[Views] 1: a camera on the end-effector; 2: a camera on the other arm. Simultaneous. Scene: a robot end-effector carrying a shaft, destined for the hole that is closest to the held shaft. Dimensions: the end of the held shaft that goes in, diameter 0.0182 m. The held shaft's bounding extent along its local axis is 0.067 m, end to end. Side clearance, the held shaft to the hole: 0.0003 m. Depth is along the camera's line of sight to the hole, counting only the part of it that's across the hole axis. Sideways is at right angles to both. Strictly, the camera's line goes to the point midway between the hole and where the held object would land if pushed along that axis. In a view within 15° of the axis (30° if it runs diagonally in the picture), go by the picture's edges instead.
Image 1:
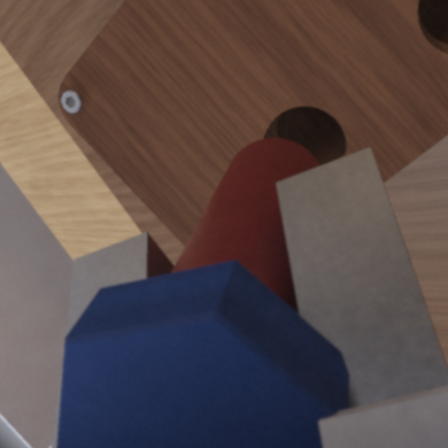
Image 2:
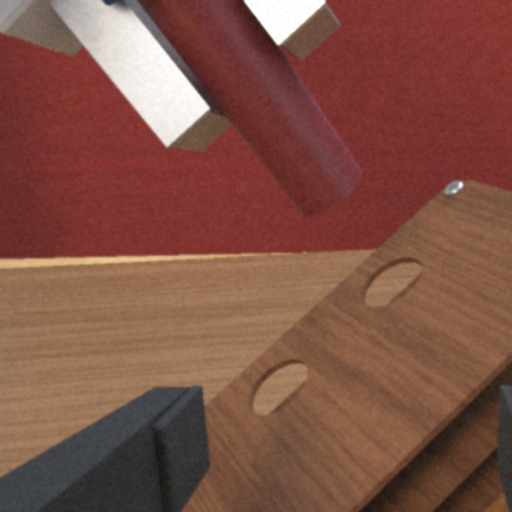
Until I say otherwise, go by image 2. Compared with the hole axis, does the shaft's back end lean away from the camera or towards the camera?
Away
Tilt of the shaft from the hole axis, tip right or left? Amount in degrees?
Right, 2.1°
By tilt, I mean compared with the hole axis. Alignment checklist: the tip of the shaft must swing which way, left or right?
left
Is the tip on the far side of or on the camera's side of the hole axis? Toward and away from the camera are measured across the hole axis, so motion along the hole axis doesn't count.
Camera's side
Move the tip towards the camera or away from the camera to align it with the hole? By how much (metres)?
Away, 0.0012 m
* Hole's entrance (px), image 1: (303,147)
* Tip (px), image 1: (274,185)
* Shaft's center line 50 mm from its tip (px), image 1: (220,342)
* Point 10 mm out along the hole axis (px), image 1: (296,160)
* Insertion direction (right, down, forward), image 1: [0.35, -0.41, 0.84]
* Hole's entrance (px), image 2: (391,281)
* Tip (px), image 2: (331,192)
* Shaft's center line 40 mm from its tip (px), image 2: (221,39)
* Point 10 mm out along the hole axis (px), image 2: (373,254)
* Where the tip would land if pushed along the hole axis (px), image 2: (392,284)
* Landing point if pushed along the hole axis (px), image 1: (302,142)
